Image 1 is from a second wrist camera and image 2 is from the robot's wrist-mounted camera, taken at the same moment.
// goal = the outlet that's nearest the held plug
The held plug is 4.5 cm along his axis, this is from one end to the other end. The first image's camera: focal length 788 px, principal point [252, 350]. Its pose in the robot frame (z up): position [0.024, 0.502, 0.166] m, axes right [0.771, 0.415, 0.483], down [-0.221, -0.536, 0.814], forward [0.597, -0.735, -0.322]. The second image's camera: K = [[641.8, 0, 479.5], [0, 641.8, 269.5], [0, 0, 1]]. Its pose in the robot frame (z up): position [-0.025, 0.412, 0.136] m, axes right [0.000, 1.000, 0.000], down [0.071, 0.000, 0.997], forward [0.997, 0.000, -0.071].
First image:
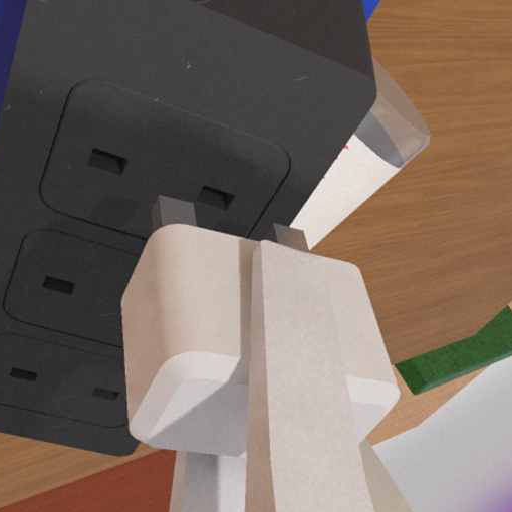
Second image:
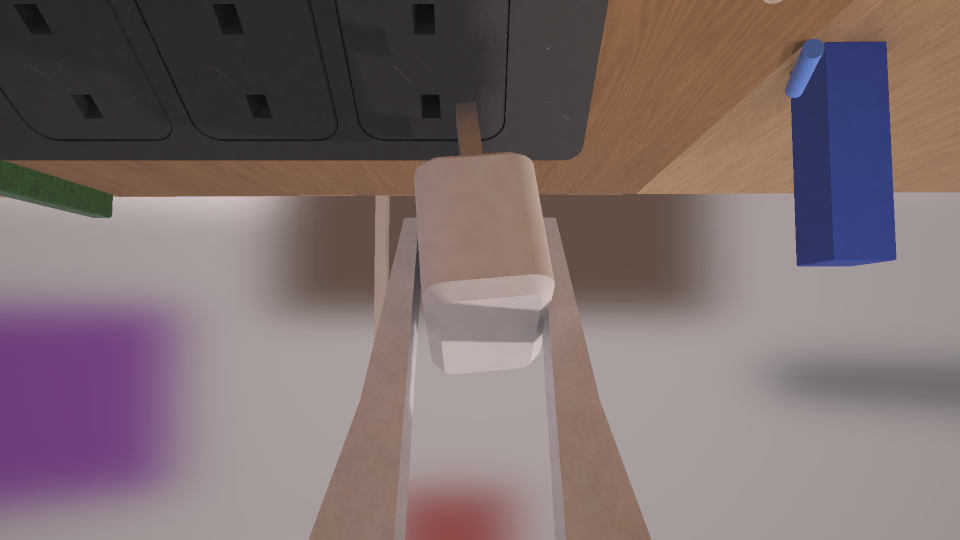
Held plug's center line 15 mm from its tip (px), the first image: [240, 279]
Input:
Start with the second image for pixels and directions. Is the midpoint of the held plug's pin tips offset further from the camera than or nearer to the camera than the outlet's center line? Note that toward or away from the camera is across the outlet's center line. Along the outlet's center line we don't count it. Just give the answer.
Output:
Further
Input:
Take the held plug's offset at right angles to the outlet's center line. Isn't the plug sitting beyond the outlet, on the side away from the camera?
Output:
Yes
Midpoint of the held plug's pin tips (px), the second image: [466, 148]
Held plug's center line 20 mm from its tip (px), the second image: [475, 225]
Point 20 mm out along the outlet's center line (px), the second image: [422, 129]
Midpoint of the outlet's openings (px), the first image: [162, 180]
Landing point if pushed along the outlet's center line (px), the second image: [467, 105]
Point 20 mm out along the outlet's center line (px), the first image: [155, 256]
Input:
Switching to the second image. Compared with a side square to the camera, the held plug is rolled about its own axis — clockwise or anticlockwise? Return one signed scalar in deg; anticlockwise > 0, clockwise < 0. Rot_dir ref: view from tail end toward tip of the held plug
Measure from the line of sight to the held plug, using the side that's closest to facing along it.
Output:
-4
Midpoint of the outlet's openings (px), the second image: [427, 65]
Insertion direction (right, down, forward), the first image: [0.00, -0.81, 0.59]
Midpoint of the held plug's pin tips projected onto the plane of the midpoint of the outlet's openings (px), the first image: [230, 167]
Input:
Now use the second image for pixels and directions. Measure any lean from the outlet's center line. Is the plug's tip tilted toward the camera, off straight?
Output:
Yes.
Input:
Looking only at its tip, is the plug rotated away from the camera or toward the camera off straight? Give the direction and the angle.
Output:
Toward the camera, 6°
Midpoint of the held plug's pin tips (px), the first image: [229, 219]
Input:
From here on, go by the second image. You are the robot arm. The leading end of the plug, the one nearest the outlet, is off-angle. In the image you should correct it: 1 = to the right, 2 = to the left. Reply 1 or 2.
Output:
1
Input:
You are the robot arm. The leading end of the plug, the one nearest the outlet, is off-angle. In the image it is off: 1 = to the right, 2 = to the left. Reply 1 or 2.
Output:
2
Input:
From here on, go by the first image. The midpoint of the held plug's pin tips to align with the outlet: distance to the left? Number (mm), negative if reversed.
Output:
12.8
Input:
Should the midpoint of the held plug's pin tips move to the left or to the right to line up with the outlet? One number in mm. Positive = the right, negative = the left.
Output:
-12.8
